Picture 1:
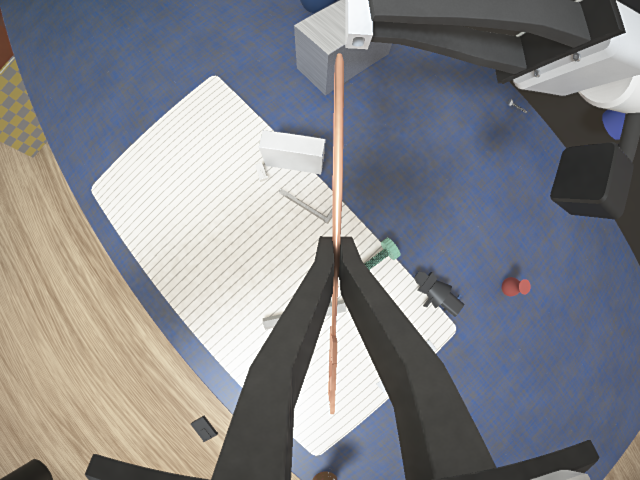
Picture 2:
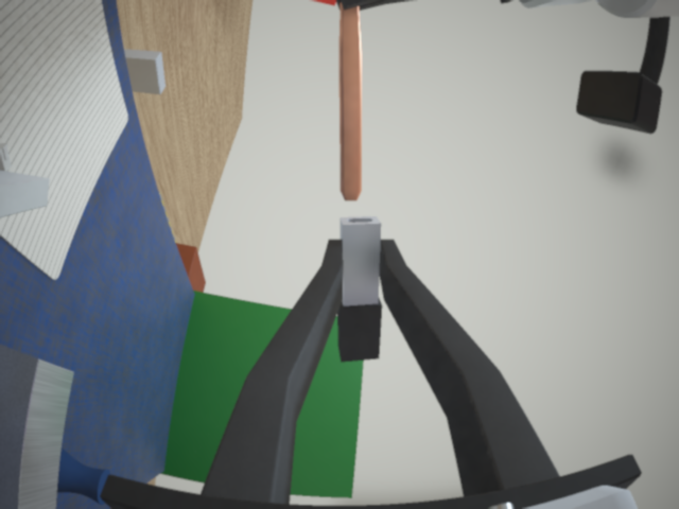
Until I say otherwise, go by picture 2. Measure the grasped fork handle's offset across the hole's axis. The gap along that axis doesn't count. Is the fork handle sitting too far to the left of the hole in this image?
Yes
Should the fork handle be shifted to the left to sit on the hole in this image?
No
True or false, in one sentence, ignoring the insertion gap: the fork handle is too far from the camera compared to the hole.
True, it is too far from the camera.
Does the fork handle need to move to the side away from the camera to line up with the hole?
No
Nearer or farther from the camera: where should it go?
nearer
